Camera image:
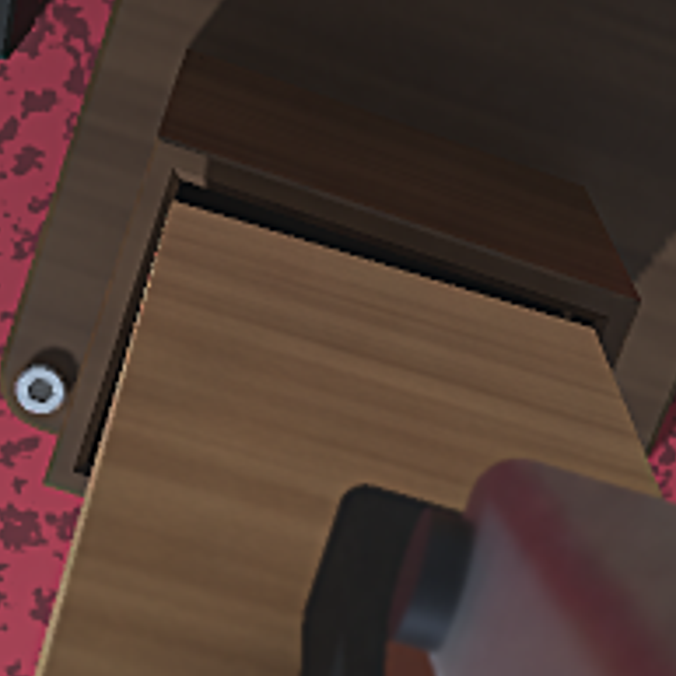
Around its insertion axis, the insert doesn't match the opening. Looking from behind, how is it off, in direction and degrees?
Counter-clockwise by 2°
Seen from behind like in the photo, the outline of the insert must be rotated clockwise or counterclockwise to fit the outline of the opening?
clockwise
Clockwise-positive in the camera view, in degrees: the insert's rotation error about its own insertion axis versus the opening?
-2°
